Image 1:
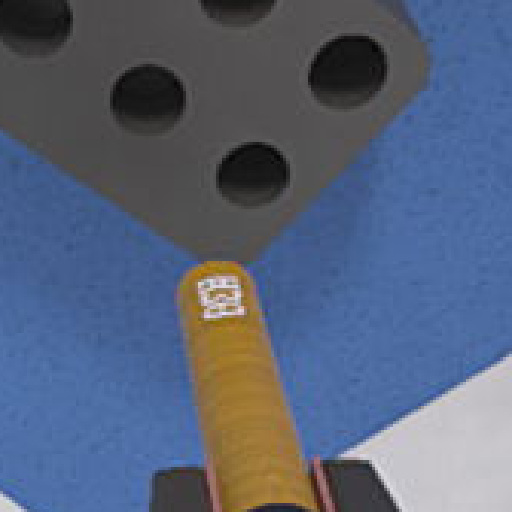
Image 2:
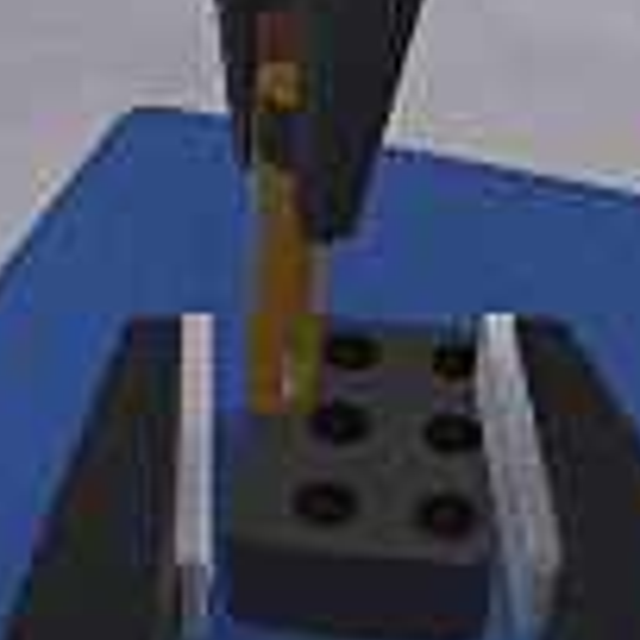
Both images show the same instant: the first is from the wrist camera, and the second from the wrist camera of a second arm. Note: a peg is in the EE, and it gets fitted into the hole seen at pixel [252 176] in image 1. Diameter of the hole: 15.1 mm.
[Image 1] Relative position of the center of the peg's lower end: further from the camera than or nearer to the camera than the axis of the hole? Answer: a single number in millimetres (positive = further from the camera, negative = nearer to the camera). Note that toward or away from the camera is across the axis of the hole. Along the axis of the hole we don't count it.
6.8
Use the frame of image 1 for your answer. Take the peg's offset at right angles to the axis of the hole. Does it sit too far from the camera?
Yes.
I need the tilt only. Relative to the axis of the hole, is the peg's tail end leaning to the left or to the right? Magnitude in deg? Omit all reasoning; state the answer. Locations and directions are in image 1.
Right, 5 deg
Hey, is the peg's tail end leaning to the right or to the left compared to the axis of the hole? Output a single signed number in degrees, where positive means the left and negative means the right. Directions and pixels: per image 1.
-5
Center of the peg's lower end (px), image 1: (215,293)
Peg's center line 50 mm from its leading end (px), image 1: (256,472)
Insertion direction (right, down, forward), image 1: [0.05, -0.66, 0.75]
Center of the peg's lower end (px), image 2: (276,389)
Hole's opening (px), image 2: (326,503)
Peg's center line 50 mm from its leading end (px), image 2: (289,206)
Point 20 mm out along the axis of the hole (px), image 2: (329,438)
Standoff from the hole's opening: 30.8 mm
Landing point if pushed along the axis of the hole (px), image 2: (275,491)
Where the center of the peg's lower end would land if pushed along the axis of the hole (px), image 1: (208,212)
